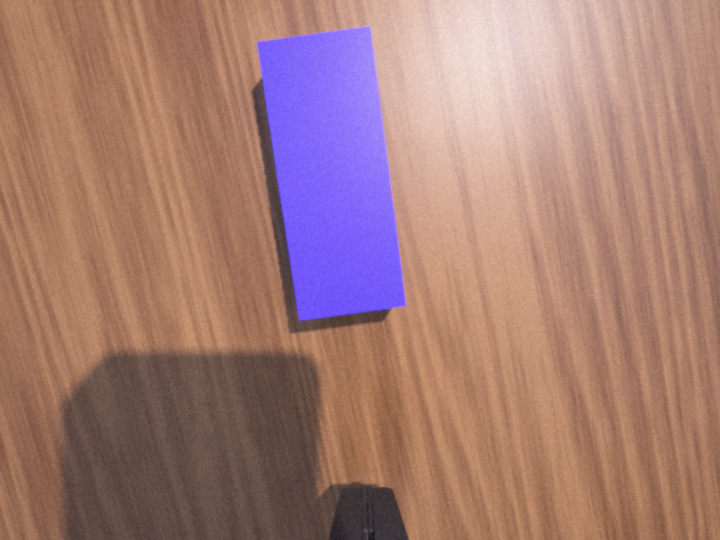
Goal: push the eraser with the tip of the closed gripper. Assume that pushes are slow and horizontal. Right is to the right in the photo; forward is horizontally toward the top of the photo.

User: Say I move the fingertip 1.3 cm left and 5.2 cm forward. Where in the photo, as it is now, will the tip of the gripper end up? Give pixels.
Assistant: (305, 271)

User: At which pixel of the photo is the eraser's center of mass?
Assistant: (335, 181)

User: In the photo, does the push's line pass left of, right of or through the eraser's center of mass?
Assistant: Left of it

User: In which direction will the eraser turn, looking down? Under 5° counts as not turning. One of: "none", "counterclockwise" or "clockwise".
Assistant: clockwise
